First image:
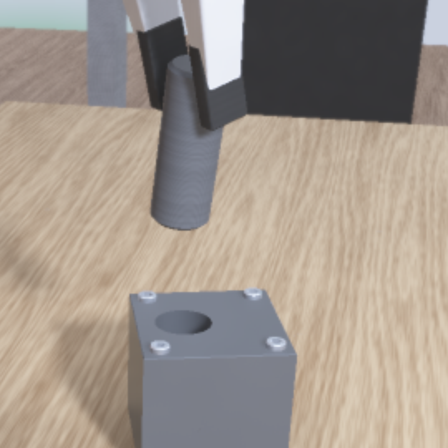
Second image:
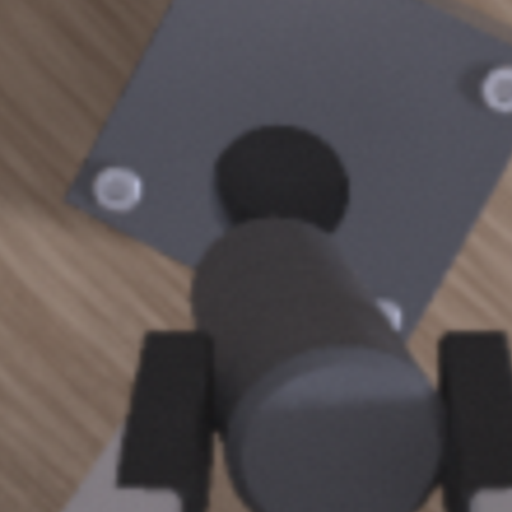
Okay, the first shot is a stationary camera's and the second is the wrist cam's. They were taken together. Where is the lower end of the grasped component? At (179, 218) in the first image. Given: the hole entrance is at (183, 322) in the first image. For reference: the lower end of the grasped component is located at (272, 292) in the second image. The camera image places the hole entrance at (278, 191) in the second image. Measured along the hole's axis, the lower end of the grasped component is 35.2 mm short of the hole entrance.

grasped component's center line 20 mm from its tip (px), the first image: (187, 156)
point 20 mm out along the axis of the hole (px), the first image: (185, 263)
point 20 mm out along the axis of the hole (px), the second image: (273, 229)
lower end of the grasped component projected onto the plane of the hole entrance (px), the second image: (282, 215)
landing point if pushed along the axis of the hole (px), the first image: (175, 325)
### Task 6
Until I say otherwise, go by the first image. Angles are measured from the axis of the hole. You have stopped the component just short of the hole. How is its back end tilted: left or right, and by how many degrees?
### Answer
Right, 5°
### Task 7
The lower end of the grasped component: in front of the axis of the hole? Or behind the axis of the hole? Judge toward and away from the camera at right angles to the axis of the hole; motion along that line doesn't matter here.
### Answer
in front
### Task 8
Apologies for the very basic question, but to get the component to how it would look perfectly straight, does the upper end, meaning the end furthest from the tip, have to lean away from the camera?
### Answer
Yes
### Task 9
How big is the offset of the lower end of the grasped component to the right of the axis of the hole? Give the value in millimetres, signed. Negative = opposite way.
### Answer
-2.5
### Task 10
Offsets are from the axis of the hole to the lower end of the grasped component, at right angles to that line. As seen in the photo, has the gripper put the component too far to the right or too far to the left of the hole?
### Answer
It has put it too far to the left.
